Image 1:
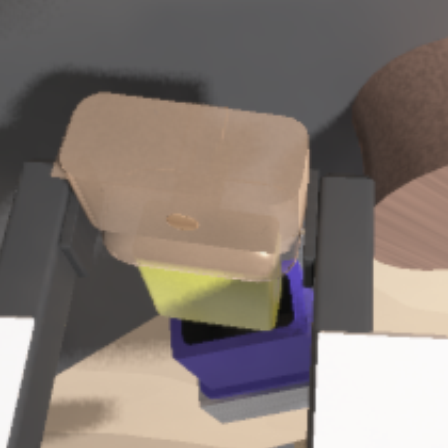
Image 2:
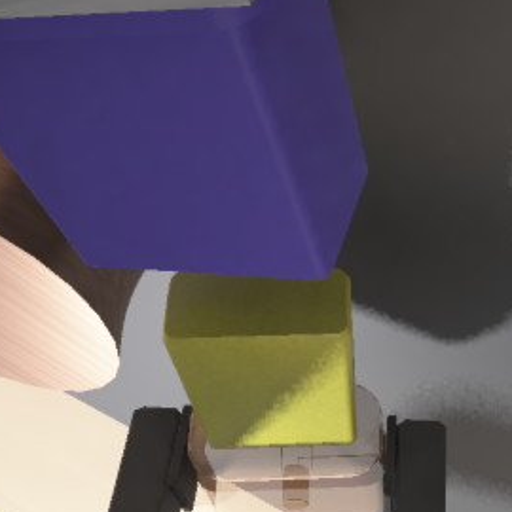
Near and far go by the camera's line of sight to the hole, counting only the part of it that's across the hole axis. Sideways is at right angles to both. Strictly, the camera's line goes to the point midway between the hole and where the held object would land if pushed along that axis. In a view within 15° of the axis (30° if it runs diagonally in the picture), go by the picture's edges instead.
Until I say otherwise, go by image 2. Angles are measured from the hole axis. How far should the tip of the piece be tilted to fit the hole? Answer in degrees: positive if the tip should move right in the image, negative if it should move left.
-9°
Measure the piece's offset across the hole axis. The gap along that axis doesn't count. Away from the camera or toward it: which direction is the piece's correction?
Away from the camera.
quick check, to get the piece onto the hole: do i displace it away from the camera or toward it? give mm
away from the camera, 1.8 mm
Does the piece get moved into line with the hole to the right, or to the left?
right
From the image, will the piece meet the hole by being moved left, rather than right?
No
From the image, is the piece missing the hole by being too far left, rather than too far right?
Yes
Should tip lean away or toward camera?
away
